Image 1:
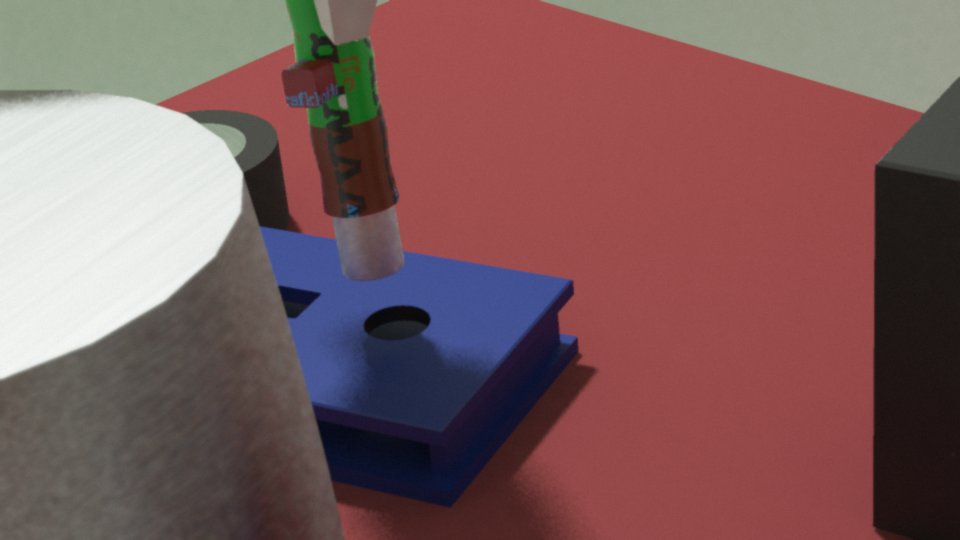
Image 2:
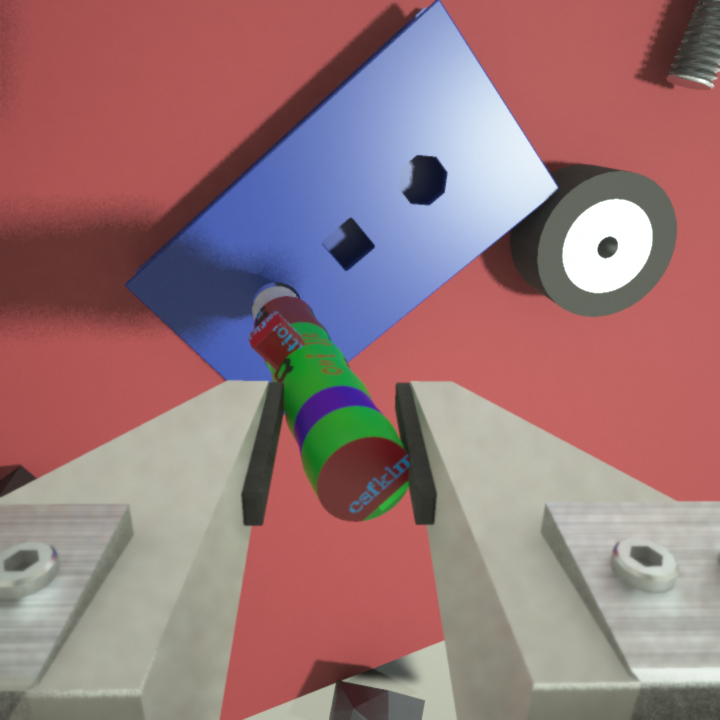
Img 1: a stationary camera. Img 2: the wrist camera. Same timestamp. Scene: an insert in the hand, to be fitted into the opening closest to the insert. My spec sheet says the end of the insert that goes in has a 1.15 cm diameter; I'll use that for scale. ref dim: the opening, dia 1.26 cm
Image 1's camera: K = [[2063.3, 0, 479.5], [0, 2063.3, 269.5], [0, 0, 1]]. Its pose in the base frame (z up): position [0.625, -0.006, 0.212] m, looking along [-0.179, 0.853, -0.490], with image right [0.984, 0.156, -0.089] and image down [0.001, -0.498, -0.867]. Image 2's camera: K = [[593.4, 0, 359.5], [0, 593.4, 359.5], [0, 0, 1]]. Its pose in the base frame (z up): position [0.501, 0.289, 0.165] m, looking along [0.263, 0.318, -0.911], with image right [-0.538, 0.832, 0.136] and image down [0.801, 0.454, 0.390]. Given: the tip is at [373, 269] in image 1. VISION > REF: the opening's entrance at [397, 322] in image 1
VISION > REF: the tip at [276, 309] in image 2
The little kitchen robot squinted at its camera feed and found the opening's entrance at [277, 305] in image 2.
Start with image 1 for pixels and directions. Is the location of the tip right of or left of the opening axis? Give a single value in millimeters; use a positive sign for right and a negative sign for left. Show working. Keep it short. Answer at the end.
Tip at [373, 269], opening at [397, 322]
Gap along the axis ≈ 12.5 mm
Pushed straight in, it lands at [381, 327]
Its miss has a component of 16.1 px left
Scale that way ≈ 5.39 px/mm
Offset = 16.1 / 5.39 = 3.0 mm
Answer: -3.0
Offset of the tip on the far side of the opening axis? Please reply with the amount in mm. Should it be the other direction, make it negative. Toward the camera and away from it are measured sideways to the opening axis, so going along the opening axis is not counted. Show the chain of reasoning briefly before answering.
Image 1: tip at [373, 269], opening at [397, 322]
Image 2: tip at [276, 309], opening at [277, 305]
Let g be the gap along the axis, d the offset away from image 1's camera, and s the offset to the right in image 1
s ≈ -3.0 mm
In image 1 it looks 10.2 mm out along the axis: 0.86 g + 0.51 d = 10.2
In image 2 it looks -0.2 mm across the axis (right is positive): 0.96 d - 0.28 s = -0.2
Solving: g = 12.5 mm, d = -1.1 mm
Answer: -1.1
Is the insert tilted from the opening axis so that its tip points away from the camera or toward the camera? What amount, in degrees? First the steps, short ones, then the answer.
Tip at [373, 269]
30 mm back along its center line: [345, 113]
If it were straight, that would be at [354, 120]
The difference has a component of 9.8 px away from the camera
At about 2.38 px/mm, that's 9.8 / 2.38 = 4.1 mm
Its back end leans asin(4.1 / 30) = 8° that way, so its tip points toward the camera
Answer: 8° toward
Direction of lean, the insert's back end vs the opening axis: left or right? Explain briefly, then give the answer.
Tip at [373, 269]
30 mm back along its center line: [345, 113]
If it were straight, that would be at [354, 120]
The difference has a component of 8.4 px left
At about 5.68 px/mm, that's 8.4 / 5.68 = 1.5 mm
Its back end leans asin(1.5 / 30) = 3° that way, so its tip points right
Answer: left
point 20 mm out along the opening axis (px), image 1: [385, 228]
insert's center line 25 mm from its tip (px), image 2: [295, 346]
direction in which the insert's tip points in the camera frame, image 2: [-0.28, -0.37, 0.88]
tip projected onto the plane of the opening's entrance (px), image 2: [276, 294]
